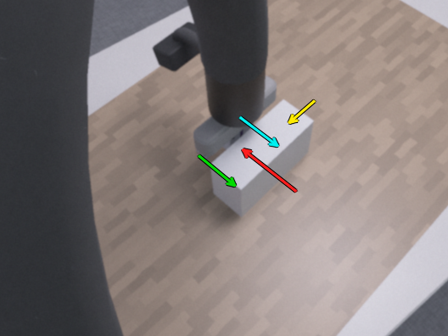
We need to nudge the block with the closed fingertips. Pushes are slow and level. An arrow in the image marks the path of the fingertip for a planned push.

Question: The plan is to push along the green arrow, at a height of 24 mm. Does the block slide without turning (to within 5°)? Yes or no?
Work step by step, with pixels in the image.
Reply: The push goes from (199, 156) to (234, 185).
In the image, it goes mostly right.
The center of mass is at (262, 157).
The push's line passes below the center of mass.
Pushing right, below the center of mass, turns it counterclockwise.
Answer: No
